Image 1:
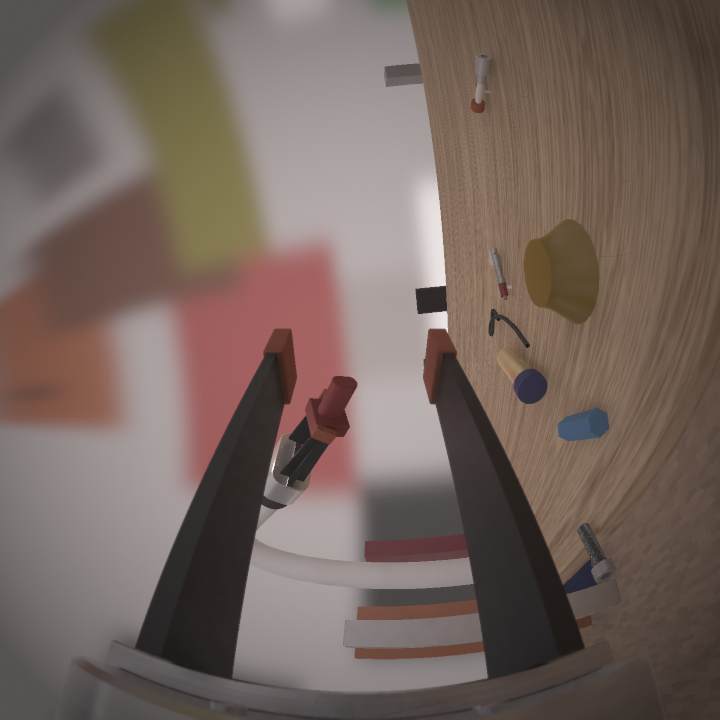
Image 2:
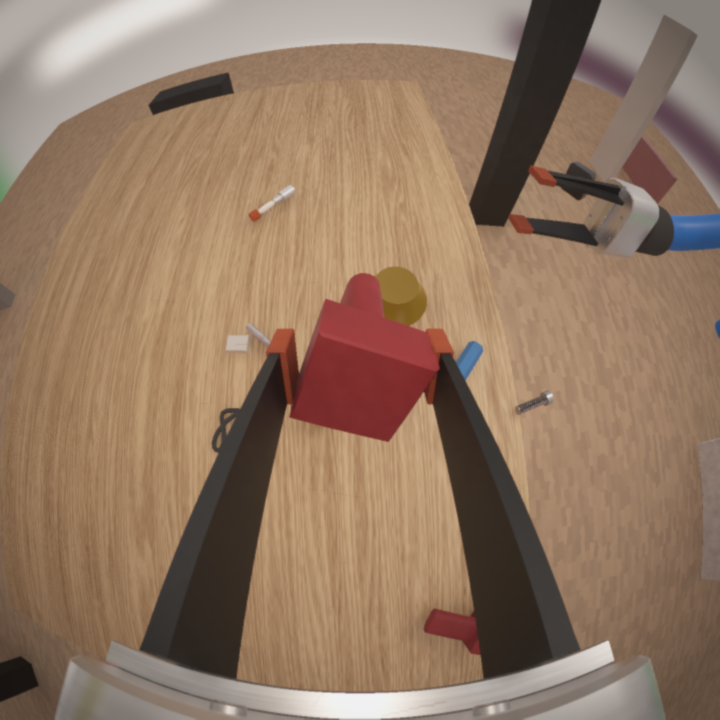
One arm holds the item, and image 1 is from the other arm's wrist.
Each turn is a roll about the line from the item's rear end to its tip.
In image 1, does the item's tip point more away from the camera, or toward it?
toward

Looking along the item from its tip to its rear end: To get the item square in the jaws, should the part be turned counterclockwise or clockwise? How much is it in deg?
21° clockwise

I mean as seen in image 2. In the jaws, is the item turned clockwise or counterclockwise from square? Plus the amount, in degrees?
21° clockwise
